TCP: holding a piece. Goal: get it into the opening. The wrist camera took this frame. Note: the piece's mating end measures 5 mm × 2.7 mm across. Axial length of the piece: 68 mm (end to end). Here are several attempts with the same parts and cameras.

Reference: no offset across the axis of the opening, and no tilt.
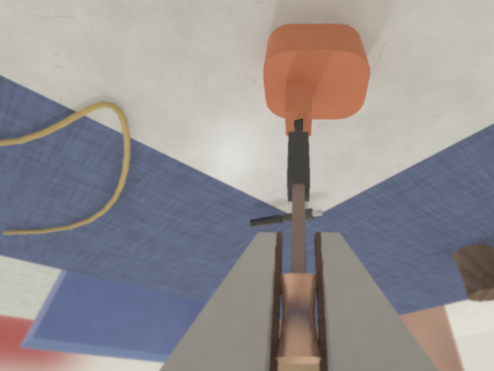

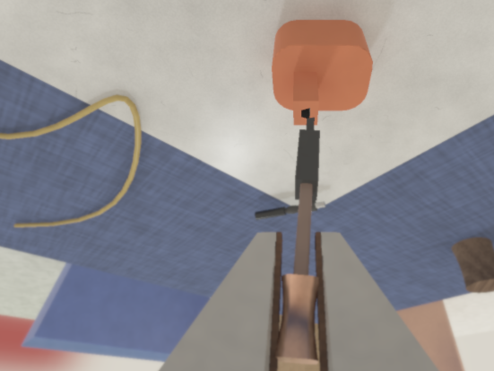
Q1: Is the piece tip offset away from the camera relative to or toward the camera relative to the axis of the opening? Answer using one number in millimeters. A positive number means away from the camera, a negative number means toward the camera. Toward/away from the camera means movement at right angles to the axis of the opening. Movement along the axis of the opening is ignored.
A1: -3
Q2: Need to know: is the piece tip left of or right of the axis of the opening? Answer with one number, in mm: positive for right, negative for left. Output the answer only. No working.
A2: 2
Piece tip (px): (310, 121)

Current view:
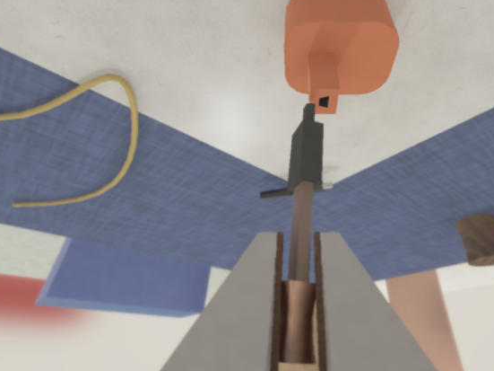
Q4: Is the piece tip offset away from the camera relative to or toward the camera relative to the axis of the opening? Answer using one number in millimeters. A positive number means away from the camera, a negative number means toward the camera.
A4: -1
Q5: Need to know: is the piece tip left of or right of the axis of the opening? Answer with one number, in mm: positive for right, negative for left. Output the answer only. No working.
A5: -5
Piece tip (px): (308, 106)

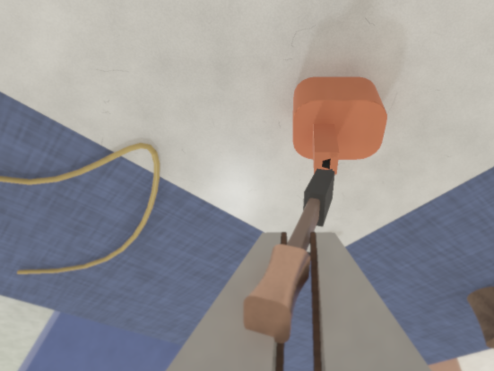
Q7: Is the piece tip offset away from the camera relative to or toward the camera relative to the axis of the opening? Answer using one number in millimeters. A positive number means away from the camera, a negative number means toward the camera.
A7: 1
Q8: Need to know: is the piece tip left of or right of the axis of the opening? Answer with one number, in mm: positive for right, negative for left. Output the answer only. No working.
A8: 1
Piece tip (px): (328, 173)

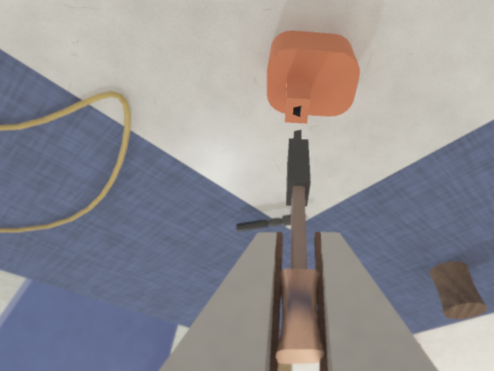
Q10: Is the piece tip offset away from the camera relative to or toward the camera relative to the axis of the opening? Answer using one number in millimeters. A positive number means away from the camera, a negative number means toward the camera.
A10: 0
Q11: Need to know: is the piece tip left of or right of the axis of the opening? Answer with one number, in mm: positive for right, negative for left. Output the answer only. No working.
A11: 0
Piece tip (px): (297, 134)

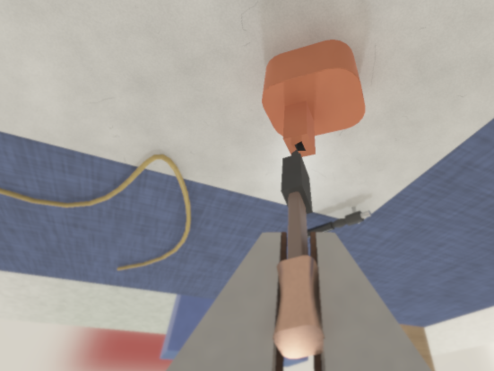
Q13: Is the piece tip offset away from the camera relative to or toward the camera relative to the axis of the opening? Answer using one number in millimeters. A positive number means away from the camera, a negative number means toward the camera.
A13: 2
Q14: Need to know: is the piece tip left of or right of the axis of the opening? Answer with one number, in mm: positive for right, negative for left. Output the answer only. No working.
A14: -1
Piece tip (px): (295, 155)

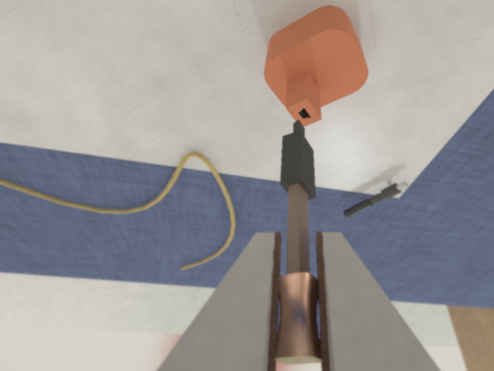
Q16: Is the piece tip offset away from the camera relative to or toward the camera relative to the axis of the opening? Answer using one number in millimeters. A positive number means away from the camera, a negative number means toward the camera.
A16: -4
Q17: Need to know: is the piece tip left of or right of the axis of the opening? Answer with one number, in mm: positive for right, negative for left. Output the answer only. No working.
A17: -2
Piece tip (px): (298, 124)

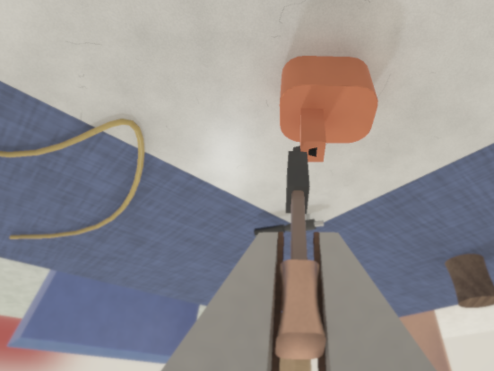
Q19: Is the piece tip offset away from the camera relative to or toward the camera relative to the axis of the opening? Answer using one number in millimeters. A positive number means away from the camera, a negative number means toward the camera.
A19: -2
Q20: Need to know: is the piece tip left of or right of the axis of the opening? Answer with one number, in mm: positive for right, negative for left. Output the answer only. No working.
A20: -6
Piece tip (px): (296, 150)
